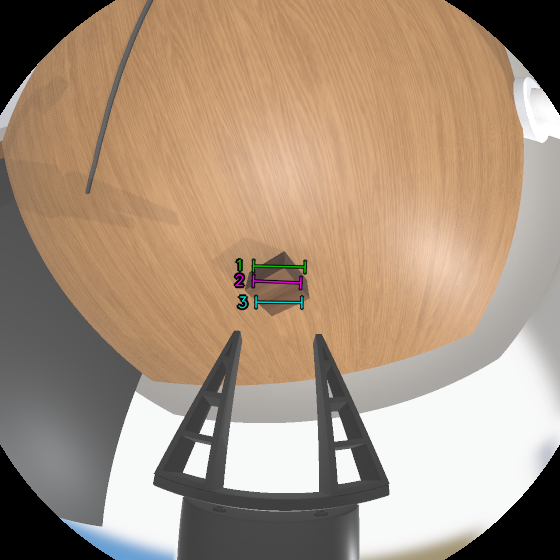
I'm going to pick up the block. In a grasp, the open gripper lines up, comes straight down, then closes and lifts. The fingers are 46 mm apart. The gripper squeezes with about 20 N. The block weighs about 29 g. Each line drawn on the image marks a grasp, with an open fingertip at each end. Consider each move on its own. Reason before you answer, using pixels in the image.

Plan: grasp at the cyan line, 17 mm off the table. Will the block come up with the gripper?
Open fingertips: (256, 302) and (301, 302)
Way in: clear.
The fingers overlap it by 11 mm from their tips.
They meet a corner or a slope.
That's too steep for friction to hold.
Answer: No.

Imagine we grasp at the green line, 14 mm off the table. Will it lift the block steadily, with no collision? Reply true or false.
Open fingertips: (253, 266) and (305, 267)
Way in: clear.
The fingers overlap it by 14 mm from their tips.
They meet a corner or a slope.
That's too steep for friction to hold.
Answer: false
